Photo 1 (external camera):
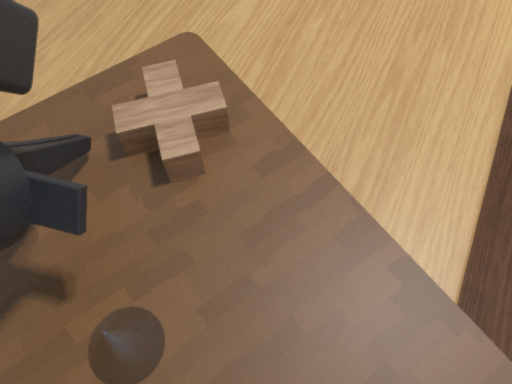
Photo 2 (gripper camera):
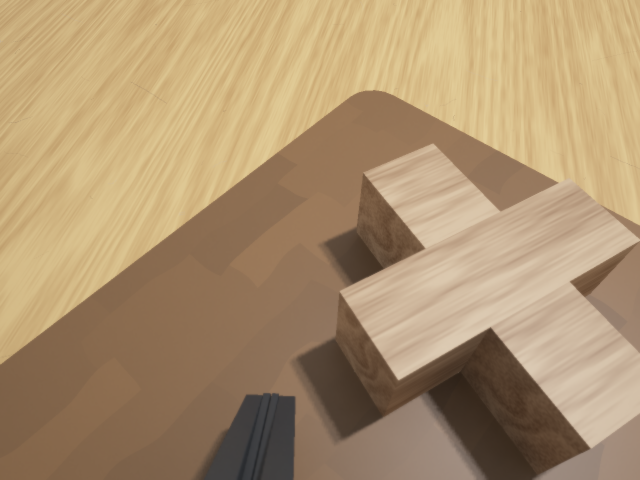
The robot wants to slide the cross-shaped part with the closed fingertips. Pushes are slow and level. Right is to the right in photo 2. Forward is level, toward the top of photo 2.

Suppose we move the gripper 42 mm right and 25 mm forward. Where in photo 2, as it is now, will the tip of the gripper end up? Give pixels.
(439, 313)

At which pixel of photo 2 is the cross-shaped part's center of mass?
(480, 292)

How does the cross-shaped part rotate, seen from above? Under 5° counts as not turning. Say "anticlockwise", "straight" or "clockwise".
straight
